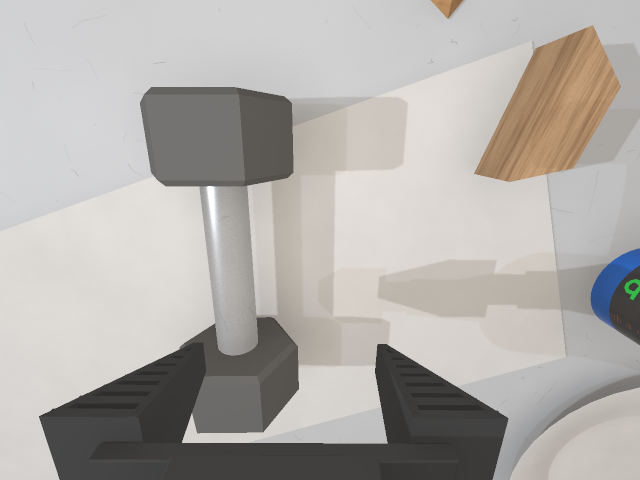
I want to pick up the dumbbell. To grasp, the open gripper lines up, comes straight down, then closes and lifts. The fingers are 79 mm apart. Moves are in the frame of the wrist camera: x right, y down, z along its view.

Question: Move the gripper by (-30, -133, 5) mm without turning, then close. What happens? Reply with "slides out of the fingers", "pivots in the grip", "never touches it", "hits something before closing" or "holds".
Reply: slides out of the fingers

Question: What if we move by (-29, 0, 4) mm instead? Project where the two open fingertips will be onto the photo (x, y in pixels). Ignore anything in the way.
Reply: (147, 353) and (314, 354)

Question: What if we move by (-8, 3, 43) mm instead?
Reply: (217, 335) and (350, 336)

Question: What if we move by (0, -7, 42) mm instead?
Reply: (230, 318) and (363, 319)

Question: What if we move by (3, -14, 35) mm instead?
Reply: (231, 309) and (370, 310)
